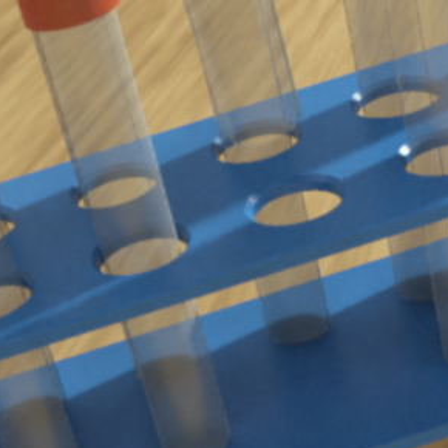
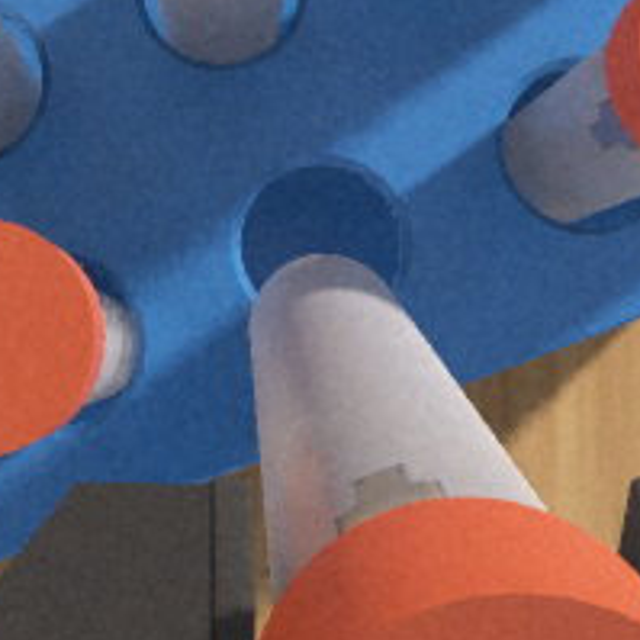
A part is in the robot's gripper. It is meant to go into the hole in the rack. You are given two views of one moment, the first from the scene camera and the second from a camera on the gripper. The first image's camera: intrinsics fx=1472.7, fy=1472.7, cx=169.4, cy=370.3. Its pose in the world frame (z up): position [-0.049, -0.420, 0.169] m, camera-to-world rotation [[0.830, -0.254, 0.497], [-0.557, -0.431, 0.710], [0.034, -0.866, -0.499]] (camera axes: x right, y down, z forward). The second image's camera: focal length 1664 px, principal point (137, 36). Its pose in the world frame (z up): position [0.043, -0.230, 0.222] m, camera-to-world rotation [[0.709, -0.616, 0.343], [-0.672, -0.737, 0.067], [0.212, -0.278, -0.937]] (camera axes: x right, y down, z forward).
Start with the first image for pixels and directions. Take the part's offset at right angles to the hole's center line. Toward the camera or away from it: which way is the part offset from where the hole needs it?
Toward

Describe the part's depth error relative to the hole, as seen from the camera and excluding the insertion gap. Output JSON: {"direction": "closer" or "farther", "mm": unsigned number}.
{"direction": "closer", "mm": 7.8}

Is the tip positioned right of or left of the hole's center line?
Left

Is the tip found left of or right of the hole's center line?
Left

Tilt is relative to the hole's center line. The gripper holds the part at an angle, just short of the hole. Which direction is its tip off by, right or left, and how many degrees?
Right, 2 degrees

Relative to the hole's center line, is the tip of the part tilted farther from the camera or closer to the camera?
Farther
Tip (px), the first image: (262, 124)
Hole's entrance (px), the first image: (295, 198)
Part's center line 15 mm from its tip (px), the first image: (239, 42)
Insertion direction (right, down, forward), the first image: [0.24, 0.81, 0.53]
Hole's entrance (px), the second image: (321, 243)
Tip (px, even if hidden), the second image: (324, 327)
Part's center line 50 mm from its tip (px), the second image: (379, 477)
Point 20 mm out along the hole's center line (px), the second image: (336, 227)
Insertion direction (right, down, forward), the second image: [0.05, 0.19, 0.98]
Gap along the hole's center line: 17.8 mm
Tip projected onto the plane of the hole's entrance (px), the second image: (312, 331)
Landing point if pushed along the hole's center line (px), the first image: (284, 223)
